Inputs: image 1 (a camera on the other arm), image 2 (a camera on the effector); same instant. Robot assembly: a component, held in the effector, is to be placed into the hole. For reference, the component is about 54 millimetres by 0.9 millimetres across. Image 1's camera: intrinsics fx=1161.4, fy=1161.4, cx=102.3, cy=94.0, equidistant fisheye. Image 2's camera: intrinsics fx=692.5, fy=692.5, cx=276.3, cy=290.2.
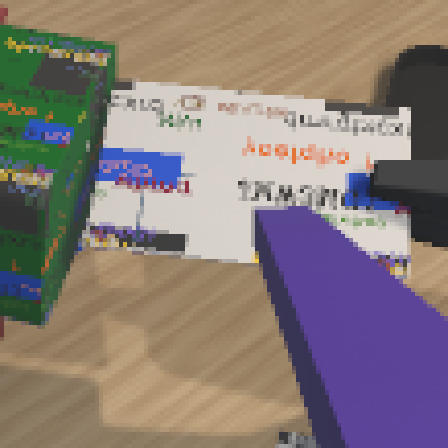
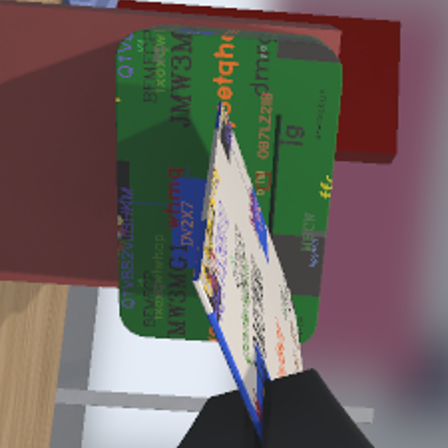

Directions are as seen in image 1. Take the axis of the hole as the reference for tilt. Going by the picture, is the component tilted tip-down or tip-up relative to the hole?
tip-down

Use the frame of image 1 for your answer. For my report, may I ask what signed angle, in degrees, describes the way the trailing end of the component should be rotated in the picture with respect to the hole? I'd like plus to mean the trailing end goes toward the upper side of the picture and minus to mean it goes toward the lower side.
-5°

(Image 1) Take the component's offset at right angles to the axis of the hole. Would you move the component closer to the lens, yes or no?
No

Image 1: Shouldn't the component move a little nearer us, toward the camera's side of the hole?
No

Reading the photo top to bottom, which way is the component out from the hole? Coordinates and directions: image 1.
Toward the bottom

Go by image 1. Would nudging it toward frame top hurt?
No

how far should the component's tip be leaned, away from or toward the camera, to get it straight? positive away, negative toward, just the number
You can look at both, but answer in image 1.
+2°

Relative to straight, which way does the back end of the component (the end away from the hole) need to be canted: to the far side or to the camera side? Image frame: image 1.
Camera side

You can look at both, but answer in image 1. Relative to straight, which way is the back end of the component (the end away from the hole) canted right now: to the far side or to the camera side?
Far side
